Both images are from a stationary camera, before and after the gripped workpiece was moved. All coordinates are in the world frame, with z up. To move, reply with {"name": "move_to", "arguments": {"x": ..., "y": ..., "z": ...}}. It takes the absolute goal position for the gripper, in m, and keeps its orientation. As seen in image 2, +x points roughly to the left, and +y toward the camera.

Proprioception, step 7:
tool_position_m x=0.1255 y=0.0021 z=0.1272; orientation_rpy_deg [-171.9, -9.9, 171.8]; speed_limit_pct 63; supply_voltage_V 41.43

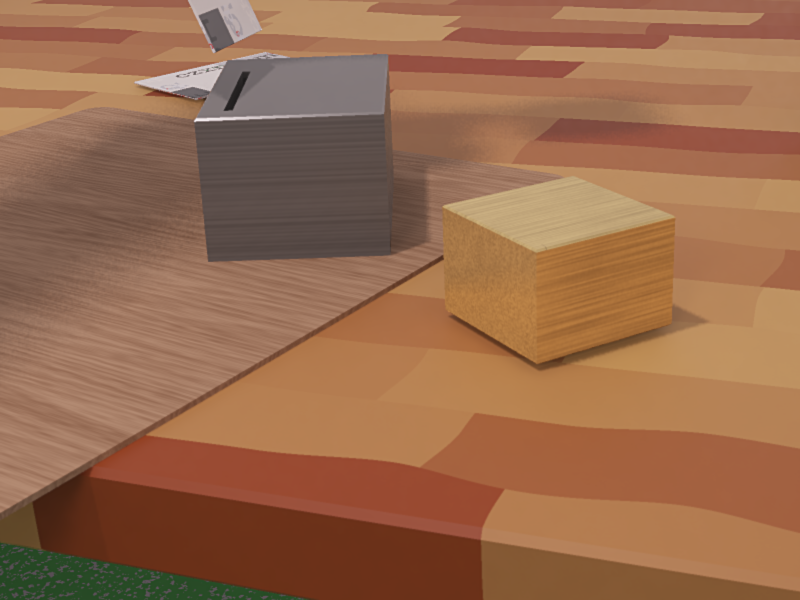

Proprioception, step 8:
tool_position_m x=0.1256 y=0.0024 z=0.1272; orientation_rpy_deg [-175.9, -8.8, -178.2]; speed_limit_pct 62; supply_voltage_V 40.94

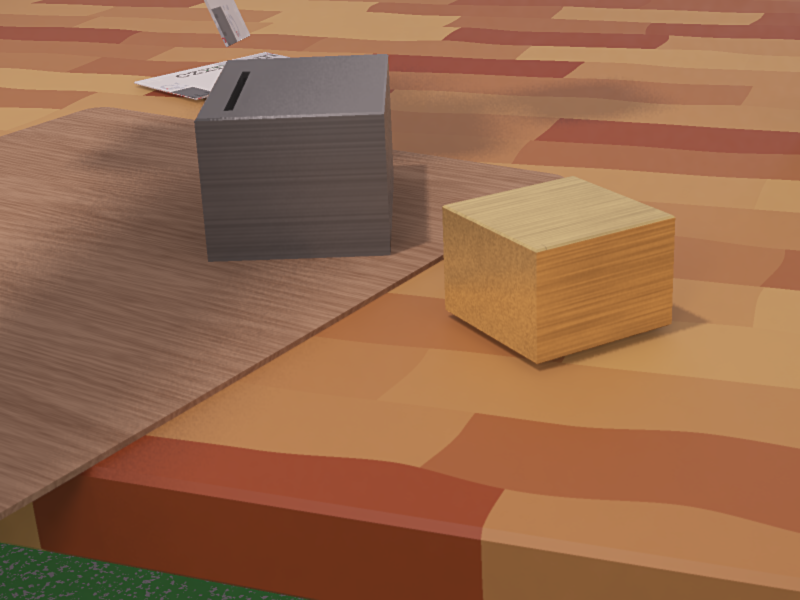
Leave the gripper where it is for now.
{"name": "move_to", "arguments": {"x": 0.1256, "y": 0.0024, "z": 0.1272}}
